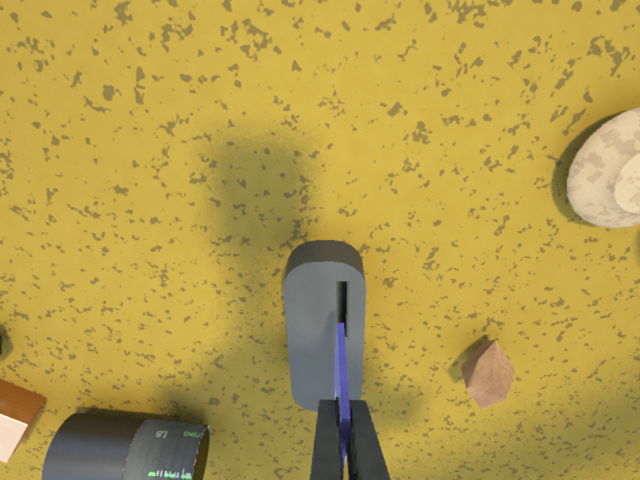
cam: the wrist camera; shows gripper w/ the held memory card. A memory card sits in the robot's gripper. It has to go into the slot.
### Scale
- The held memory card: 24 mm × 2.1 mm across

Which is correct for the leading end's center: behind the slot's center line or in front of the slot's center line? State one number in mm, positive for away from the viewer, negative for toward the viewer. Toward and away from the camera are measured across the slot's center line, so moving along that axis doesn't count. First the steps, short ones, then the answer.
Leading end at (338, 348), slot at (342, 311)
Gap along the axis ≈ 12.9 mm
Pushed straight in, it lands at (337, 322)
Its miss has a component of 10.3 px away from the viewer
Scale that way ≈ 2.2 px/mm
Offset = 10.3 / 2.2 = 4.7 mm
Answer: +4.7

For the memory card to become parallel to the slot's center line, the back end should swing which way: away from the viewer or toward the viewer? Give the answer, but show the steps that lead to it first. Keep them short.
If it were straight, the memory card would be seen about 44° from end-on
It's seen about 49° from end-on
Its back end leans 49 - 44 = 5° away from the viewer, so its leading end points toward the viewer
Answer: toward

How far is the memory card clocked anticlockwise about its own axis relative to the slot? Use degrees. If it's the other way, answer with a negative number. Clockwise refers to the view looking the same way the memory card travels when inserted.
-3

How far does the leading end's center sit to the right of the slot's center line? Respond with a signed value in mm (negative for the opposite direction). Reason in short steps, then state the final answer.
Leading end at (338, 348), slot at (342, 311)
Gap along the axis ≈ 12.9 mm
Pushed straight in, it lands at (337, 322)
Its miss has a component of 5.3 px to the left
Scale that way ≈ 2.84 px/mm
Offset = 5.3 / 2.84 = 1.9 mm
Answer: -1.9

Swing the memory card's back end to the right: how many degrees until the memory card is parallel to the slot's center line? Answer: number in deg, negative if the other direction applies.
-1

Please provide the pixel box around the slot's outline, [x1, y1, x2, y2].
[338, 282, 347, 338]

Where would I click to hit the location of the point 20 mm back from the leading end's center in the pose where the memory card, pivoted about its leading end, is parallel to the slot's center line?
(339, 399)
